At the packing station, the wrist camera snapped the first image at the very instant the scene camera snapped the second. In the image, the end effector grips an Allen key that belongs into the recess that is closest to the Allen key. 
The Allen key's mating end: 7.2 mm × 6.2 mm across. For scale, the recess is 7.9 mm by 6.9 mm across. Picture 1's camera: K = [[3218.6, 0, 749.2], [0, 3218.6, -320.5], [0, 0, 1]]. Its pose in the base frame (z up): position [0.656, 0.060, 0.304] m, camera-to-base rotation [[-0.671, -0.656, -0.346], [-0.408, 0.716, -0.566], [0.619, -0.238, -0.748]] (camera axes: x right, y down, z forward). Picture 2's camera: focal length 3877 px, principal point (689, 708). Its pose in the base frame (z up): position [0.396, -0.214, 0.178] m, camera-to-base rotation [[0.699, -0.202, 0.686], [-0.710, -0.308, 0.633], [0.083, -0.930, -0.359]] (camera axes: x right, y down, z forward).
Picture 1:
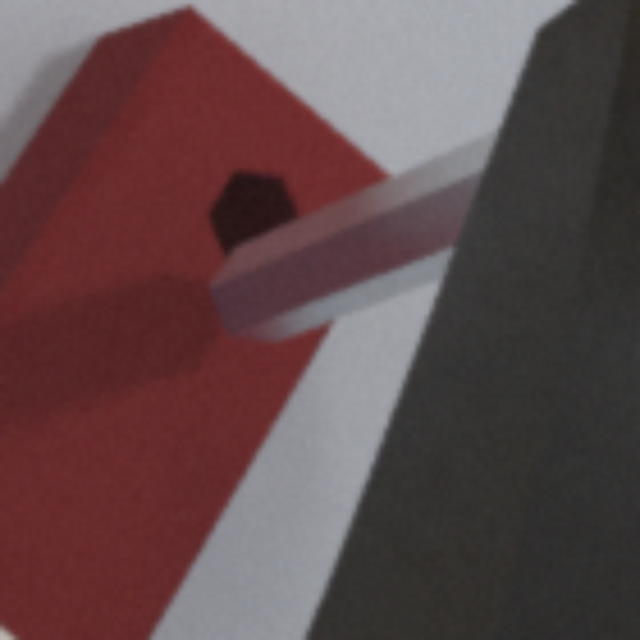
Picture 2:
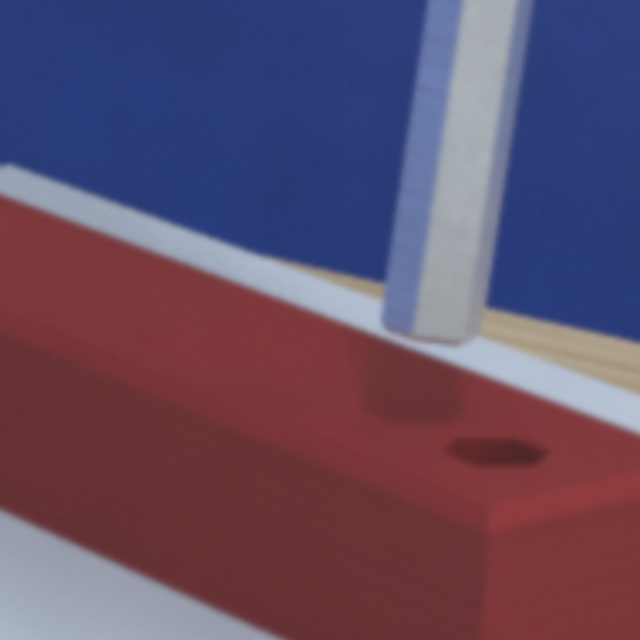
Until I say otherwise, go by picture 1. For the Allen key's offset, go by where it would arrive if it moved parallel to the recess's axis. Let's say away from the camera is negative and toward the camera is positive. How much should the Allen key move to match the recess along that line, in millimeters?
-5.1 mm

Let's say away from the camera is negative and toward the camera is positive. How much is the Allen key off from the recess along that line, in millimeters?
+5.1 mm

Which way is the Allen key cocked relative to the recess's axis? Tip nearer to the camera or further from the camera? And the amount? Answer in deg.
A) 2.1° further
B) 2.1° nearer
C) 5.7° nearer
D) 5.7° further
D

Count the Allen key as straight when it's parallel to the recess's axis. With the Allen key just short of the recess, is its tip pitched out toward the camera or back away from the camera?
Back away from the camera

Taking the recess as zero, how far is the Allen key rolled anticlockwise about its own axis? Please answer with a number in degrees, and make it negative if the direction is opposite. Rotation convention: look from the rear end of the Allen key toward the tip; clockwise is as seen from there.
-2.3
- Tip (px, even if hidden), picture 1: (253, 295)
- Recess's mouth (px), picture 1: (257, 221)
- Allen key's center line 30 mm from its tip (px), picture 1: (444, 216)
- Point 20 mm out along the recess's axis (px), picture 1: (405, 188)
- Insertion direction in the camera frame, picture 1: [-0.62, 0.24, 0.75]
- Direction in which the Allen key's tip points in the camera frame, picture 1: [-0.52, 0.32, 0.79]
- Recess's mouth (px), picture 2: (494, 449)
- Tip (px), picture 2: (429, 335)
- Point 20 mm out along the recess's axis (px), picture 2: (513, 165)
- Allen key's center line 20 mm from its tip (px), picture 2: (473, 50)
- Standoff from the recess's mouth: 6.3 mm
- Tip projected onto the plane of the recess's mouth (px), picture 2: (423, 422)
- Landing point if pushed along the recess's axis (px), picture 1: (208, 304)
